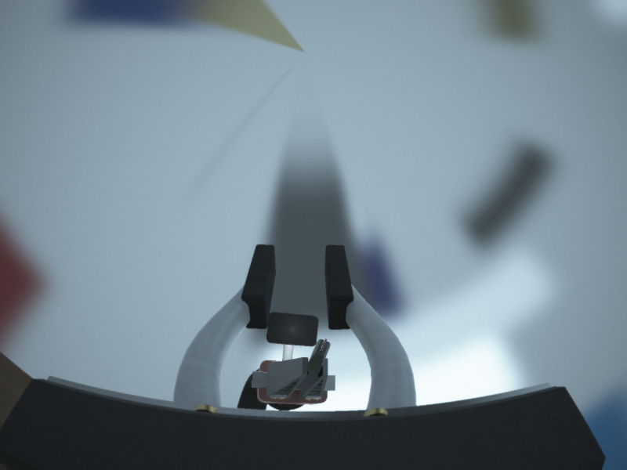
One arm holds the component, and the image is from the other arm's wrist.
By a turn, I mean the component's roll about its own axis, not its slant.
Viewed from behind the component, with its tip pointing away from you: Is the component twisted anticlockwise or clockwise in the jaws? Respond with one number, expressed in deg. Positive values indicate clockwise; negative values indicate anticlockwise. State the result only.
-21
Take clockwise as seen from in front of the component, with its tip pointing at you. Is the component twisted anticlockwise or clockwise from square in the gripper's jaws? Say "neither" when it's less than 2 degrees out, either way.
Clockwise
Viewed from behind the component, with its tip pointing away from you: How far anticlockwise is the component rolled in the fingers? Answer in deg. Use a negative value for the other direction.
21
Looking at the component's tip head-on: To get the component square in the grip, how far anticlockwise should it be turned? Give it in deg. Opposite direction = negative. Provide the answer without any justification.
21
